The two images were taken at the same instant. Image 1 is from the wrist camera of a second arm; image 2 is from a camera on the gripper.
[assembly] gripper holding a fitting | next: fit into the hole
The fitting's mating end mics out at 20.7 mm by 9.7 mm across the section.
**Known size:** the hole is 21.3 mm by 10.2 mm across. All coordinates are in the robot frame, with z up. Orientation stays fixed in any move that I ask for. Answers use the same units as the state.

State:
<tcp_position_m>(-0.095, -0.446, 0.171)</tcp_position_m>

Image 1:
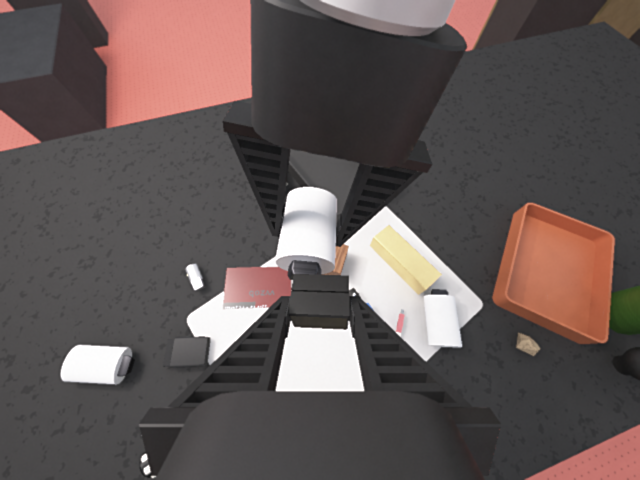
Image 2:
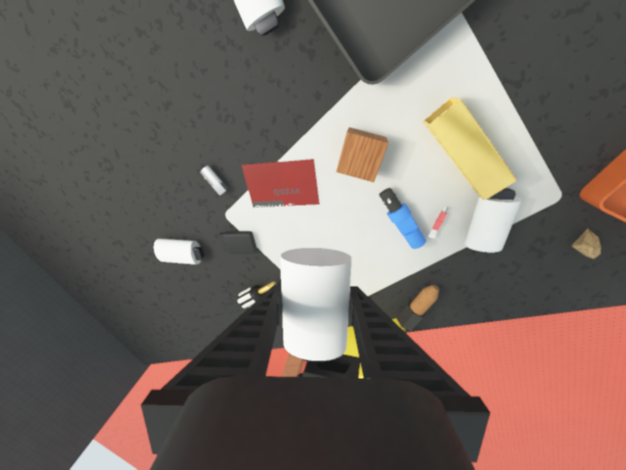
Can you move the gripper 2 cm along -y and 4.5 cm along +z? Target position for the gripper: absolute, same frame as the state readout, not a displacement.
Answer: (-0.095, -0.466, 0.216)
